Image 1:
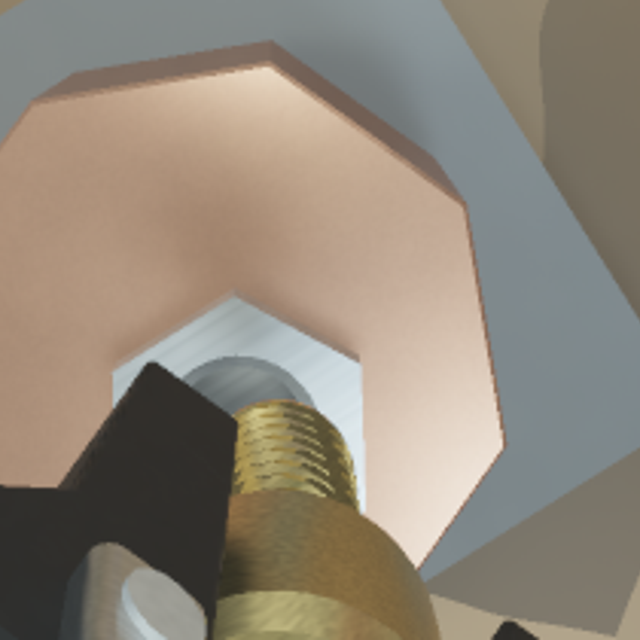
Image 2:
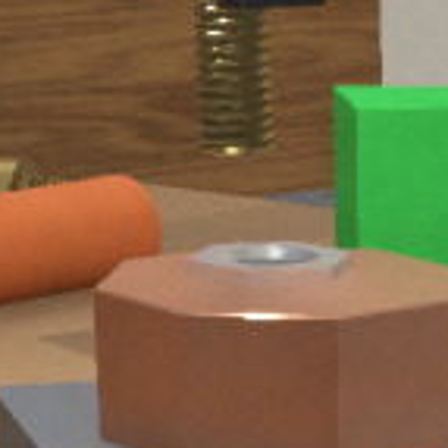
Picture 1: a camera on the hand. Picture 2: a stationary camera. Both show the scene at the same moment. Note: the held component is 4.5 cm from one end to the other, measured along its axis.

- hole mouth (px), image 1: (238, 441)
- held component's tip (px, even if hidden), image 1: (278, 474)
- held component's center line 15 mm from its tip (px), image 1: (277, 552)
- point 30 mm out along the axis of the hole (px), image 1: (227, 579)
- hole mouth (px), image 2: (270, 255)
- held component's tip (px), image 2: (235, 149)
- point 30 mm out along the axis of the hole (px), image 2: (267, 106)
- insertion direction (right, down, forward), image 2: [-0.03, 0.93, 0.38]
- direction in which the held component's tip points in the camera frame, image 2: [-0.03, 0.93, 0.38]
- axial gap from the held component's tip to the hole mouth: 22 mm
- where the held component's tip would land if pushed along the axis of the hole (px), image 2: (238, 259)
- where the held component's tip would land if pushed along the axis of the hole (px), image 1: (278, 389)
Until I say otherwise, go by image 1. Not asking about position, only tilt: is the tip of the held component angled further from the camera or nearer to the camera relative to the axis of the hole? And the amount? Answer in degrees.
0 degrees
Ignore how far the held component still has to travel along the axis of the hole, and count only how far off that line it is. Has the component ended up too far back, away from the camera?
No
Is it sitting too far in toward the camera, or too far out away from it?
Too far in toward the camera
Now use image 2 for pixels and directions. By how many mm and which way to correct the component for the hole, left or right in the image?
6 mm right
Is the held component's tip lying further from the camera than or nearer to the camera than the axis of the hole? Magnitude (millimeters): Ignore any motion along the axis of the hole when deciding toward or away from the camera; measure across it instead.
4 mm nearer
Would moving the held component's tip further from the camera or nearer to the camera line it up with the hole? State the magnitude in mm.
4 mm further
